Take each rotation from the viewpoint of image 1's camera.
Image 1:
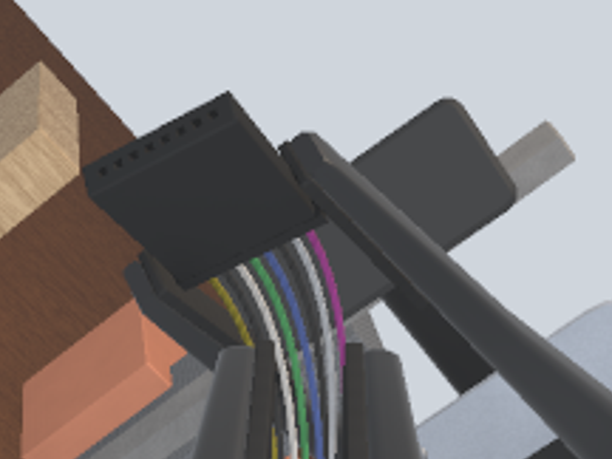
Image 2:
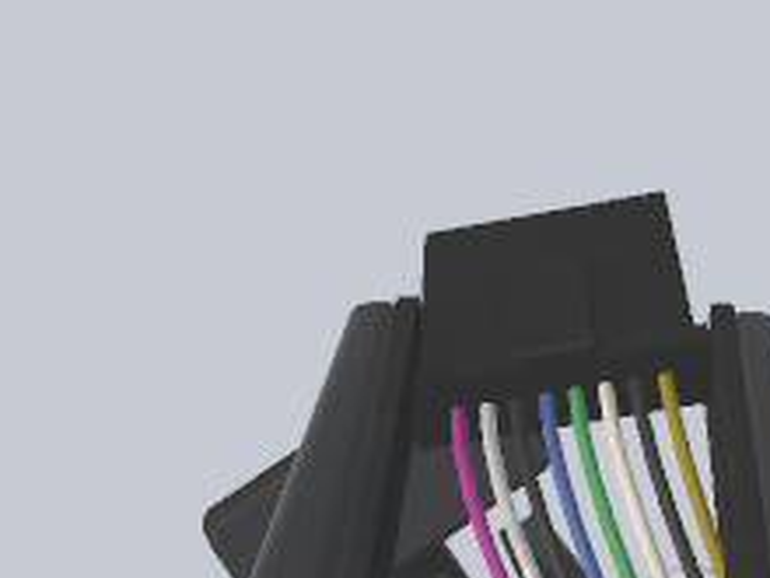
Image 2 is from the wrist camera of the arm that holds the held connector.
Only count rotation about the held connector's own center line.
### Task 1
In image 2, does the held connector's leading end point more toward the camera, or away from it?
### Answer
away

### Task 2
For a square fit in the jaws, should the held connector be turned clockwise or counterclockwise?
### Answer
counterclockwise

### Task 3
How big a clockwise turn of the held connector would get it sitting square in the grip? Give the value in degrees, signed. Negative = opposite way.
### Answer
-11.1
